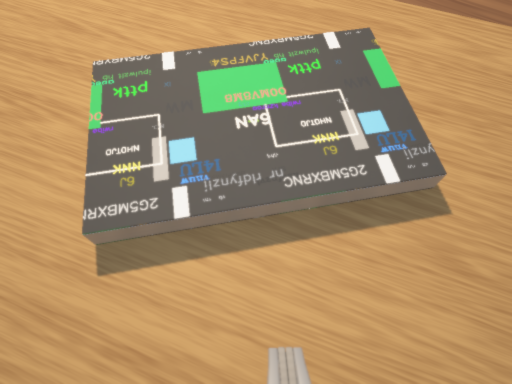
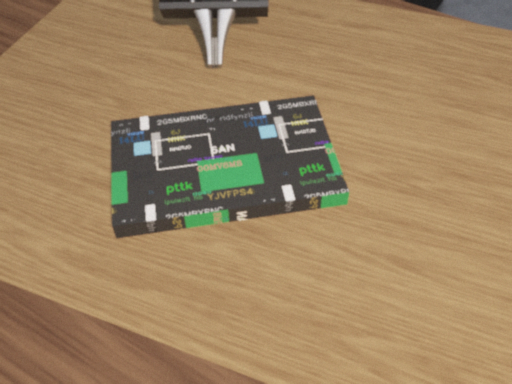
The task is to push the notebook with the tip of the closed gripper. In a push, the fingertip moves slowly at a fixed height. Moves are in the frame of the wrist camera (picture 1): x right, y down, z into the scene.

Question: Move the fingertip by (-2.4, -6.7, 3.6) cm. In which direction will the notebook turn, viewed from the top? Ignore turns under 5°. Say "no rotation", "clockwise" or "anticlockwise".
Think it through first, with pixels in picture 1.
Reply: The push goes from (284, 355) to (225, 168).
In picture 1, it goes mostly up.
The center of mass is at (252, 120).
The push's line passes left of the center of mass.
Pushing up, left of the center of mass, turns it clockwise.
Answer: clockwise

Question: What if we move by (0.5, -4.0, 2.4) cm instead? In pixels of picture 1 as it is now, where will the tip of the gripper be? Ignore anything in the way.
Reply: (291, 231)

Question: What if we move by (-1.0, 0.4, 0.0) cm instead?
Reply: (256, 367)

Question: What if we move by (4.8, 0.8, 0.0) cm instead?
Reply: (424, 378)

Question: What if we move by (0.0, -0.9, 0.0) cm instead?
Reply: (284, 328)

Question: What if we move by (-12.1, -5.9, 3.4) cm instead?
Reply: (7, 187)
